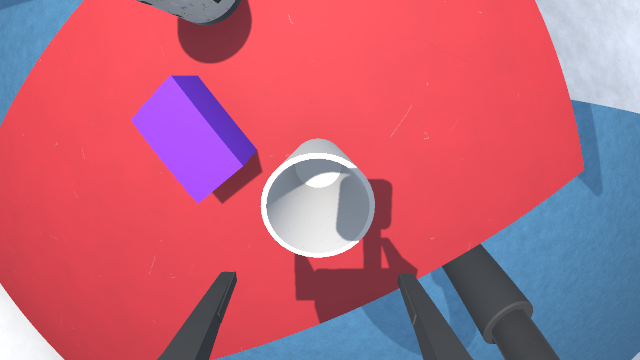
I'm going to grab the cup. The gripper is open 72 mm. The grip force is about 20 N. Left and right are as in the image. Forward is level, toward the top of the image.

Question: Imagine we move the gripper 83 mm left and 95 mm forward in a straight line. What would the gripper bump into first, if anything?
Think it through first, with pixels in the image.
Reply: Path of the gripper's tip: (317, 279) to (113, 64)
Height above the table: 174 mm to 174 mm
Nothing is in the way.
Answer: Nothing
